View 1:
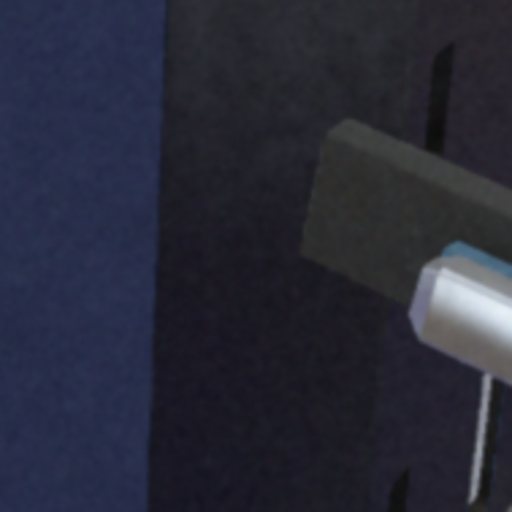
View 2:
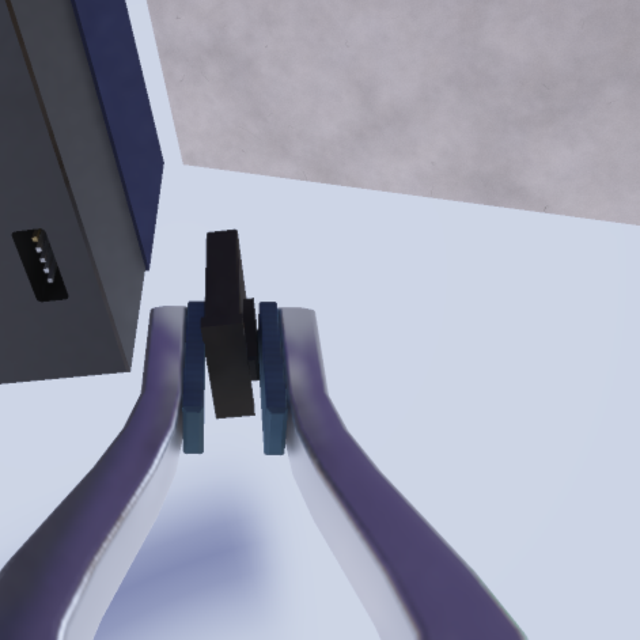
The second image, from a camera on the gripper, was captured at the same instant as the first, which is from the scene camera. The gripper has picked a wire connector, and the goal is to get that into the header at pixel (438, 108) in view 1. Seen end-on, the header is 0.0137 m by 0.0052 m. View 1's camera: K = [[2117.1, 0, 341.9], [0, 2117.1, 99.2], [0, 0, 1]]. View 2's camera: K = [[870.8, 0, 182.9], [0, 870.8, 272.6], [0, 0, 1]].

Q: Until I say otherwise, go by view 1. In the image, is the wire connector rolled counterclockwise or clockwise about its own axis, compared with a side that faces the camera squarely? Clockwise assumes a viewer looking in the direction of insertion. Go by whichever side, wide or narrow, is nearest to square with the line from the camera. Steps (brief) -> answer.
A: Across its tip, its midline runs from [309, 246] to [336, 123]
Square to the camera, that would run from [292, 251] to [352, 120]
So it's rolled about 31° counterclockwise
=> Counterclockwise
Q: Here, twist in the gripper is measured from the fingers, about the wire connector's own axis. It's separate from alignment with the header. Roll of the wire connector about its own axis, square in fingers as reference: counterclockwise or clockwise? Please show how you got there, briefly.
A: Across its tip, its midline runs from [309, 246] to [336, 123]
Square in the fingers, that would run from [304, 249] to [340, 121]
So it's rolled about 8° counterclockwise
=> Counterclockwise
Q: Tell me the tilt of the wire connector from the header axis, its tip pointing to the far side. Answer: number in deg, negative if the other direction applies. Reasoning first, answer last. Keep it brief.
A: If it were straight, the wire connector would be seen about 67° from end-on
It's seen about 69° from end-on
Its back end leans 69 - 67 = 2° to the far side, so its tip points to the near side
=> -2
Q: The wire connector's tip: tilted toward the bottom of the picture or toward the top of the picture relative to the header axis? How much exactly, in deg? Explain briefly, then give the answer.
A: Tip at [322, 186]
10 mm back along its center line: [417, 229]
If it were straight, that would be at [421, 217]
The difference has a component of 13.4 px toward the bottom of the picture
At about 11.26 px/mm, that's 13.4 / 11.26 = 1.2 mm
Its back end leans asin(1.2 / 10) = 7° that way, so its tip points toward the top of the picture
=> 7° up
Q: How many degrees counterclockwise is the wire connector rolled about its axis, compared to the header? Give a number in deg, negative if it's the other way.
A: -2
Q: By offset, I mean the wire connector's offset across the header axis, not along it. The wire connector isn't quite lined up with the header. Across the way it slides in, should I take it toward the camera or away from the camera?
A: away
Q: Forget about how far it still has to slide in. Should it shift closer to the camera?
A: No
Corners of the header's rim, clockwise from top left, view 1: [433, 56], [455, 38], [442, 158], [421, 177]
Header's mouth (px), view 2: [40, 266]
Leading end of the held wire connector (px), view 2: [227, 268]
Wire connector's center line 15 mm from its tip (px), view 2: [228, 329]
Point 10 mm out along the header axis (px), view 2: [27, 311]
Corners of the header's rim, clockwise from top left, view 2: [10, 232], [44, 227], [69, 299], [37, 302]
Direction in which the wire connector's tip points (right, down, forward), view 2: [0.03, -0.54, 0.84]
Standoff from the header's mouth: 0.9 mm
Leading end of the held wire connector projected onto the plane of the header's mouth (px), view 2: [227, 264]
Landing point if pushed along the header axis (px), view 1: [313, 183]
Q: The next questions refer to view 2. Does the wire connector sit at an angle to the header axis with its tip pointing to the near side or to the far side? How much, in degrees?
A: 7° to the far side
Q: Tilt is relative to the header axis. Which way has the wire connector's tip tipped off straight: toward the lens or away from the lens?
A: Away from the lens, by 7°.
